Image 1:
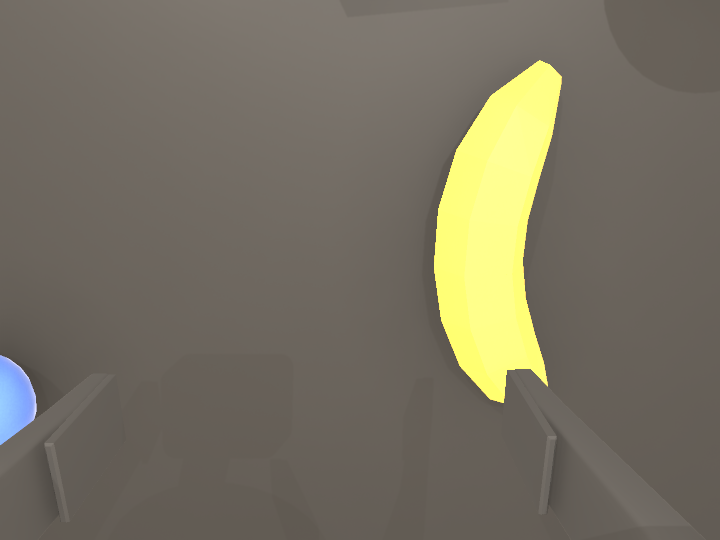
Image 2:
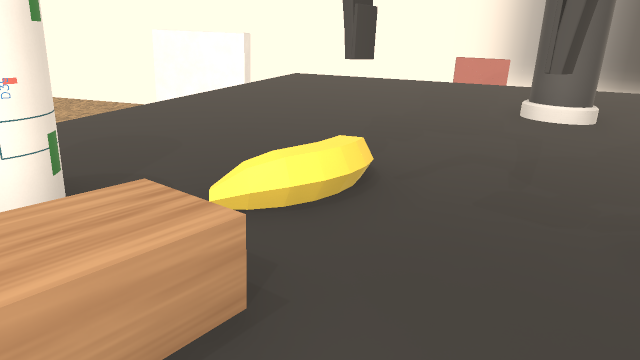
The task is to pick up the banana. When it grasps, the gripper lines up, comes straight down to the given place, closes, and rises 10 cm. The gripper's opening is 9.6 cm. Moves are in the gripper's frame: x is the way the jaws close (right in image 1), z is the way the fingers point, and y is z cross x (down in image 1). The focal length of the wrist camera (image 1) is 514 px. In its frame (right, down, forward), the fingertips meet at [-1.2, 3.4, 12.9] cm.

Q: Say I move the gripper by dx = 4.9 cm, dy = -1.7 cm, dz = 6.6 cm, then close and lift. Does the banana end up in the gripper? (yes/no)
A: yes

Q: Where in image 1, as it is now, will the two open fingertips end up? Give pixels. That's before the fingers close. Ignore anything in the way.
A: [328, 266] and [589, 264]

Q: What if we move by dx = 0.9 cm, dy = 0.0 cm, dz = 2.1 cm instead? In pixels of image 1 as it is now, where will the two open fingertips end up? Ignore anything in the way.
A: [183, 366] and [512, 362]
